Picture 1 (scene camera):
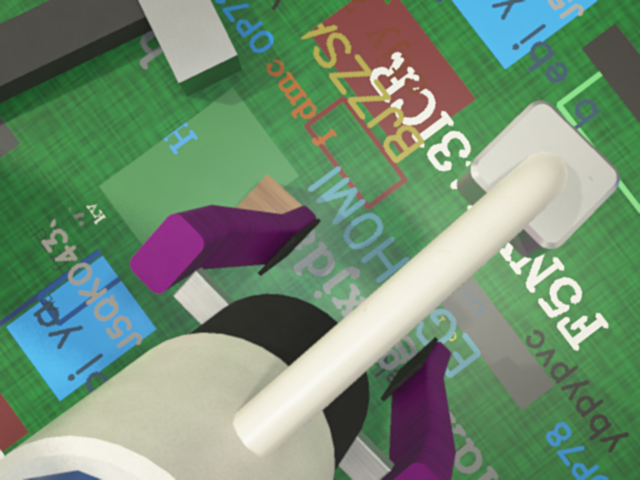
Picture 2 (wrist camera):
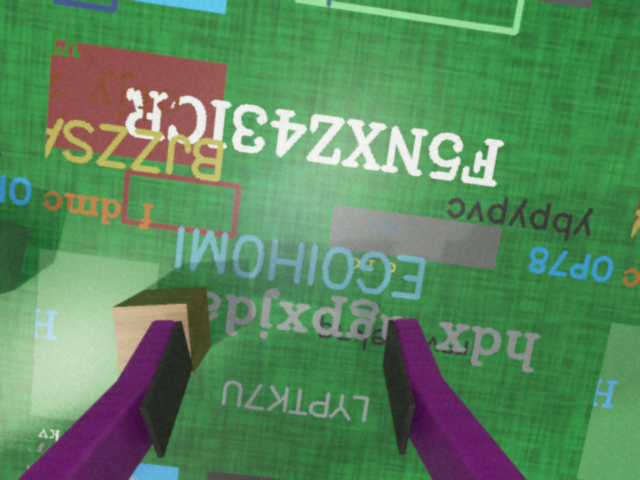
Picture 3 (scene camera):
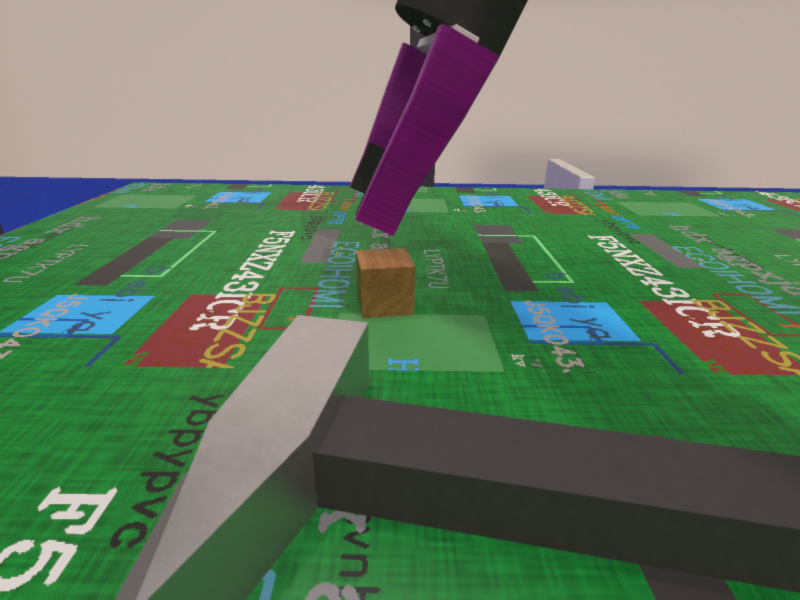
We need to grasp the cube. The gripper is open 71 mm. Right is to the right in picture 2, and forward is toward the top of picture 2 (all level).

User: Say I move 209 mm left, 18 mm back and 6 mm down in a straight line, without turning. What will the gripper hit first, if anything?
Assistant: Nothing
